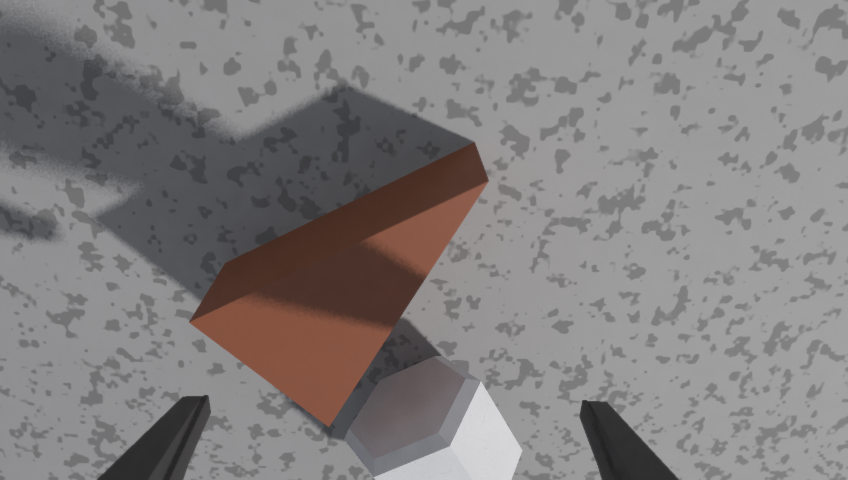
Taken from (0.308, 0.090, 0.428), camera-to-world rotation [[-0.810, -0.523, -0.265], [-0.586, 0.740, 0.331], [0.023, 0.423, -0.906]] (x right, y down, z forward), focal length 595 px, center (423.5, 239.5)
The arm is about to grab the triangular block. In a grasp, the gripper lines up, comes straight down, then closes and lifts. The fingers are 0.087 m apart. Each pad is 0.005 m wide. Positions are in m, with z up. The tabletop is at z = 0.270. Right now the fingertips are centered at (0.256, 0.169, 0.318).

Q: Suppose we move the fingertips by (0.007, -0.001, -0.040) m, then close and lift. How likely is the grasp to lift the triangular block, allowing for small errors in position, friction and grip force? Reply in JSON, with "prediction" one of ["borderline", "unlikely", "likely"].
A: {"prediction": "borderline"}

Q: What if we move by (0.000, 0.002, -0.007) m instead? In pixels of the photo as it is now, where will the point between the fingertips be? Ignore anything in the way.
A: (392, 391)

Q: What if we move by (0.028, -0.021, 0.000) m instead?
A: (345, 283)

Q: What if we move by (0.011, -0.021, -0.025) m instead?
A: (409, 267)

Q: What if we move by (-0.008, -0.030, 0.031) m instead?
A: (531, 435)

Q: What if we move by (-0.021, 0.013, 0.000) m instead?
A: (435, 476)

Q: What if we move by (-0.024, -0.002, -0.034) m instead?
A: (468, 360)

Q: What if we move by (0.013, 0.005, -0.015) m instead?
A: (346, 355)
